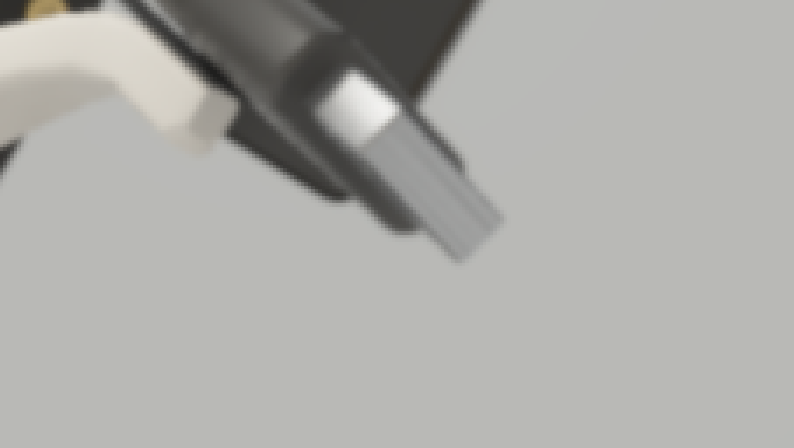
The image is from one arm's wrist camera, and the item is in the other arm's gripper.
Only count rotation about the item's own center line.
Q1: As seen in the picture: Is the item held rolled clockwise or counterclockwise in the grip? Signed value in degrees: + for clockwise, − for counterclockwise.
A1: +17
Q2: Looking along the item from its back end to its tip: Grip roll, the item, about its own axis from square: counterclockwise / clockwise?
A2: Counterclockwise
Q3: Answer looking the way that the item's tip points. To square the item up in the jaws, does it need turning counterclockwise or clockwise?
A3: Clockwise
